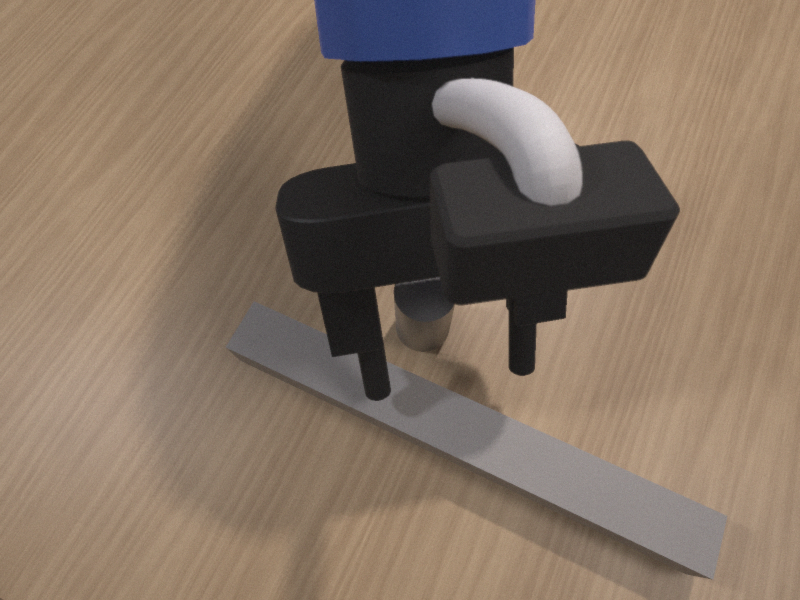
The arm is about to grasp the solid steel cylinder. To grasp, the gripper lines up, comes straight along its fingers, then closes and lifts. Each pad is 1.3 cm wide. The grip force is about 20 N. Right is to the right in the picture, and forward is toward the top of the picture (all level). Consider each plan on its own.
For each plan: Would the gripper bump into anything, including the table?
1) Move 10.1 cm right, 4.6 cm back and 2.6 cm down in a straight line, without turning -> Yes
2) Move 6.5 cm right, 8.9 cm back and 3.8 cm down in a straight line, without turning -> Yes
